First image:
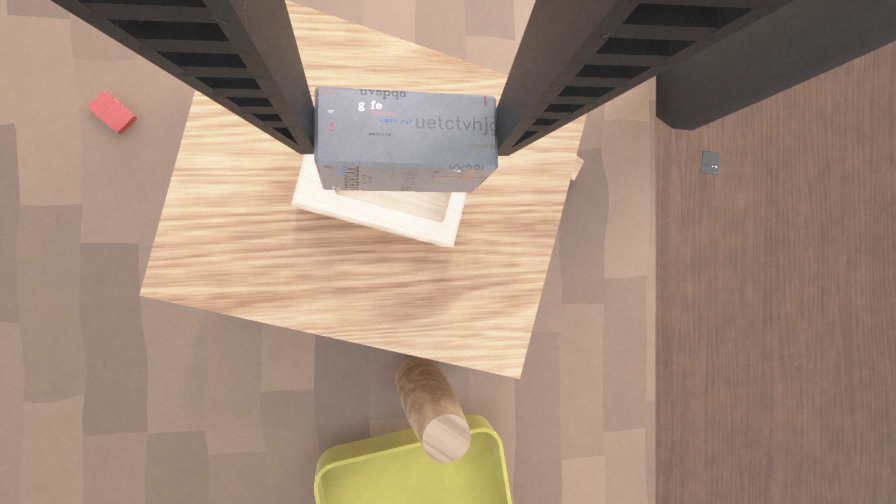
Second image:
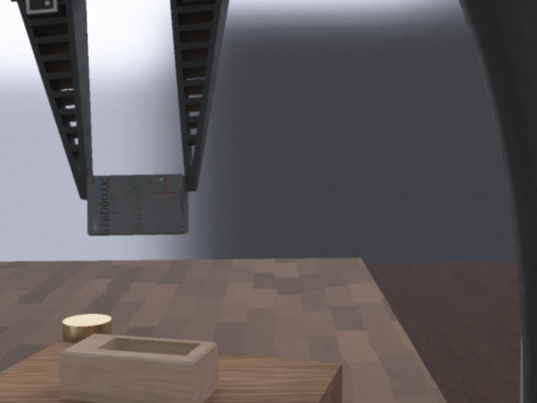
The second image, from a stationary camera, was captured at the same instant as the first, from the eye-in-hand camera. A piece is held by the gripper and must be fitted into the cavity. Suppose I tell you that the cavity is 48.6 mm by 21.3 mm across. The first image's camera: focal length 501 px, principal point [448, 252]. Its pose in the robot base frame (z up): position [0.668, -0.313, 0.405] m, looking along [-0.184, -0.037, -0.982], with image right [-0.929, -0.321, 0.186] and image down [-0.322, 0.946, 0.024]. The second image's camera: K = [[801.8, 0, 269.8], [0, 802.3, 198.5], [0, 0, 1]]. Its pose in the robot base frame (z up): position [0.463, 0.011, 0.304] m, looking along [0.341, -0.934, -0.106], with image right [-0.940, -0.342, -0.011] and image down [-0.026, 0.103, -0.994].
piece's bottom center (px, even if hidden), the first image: [399, 160]
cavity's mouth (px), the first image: [396, 185]
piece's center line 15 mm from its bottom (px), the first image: [404, 145]
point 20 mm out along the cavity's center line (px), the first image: [400, 179]
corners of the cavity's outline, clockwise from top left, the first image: [346, 144], [455, 176], [443, 223], [333, 193]
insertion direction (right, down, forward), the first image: [-0.19, -0.02, 0.98]
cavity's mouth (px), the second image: [149, 346]
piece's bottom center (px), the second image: [139, 234]
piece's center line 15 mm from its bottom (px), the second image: [138, 204]
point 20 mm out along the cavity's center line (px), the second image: [148, 307]
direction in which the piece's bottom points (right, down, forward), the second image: [0.02, 1.00, -0.02]
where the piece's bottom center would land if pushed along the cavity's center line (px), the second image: [142, 345]
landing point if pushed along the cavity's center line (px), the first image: [387, 180]
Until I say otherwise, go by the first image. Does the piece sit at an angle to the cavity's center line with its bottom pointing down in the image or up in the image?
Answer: down
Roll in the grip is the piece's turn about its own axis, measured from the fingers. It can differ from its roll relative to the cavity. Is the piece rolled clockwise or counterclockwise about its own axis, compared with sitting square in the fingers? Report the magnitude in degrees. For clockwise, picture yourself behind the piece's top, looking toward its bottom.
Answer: 0°
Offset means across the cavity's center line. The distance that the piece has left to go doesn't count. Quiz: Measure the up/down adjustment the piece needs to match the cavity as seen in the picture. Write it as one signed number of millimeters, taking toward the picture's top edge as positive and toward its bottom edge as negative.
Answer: -1.7 mm
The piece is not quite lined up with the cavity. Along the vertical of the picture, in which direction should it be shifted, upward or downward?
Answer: Downward
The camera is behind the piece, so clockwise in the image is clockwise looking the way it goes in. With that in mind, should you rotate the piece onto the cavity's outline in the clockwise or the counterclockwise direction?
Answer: Rotate it in the clockwise direction.
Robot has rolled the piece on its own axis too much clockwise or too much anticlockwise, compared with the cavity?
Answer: anticlockwise
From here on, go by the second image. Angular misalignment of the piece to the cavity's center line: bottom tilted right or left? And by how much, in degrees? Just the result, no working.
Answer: left, 1°
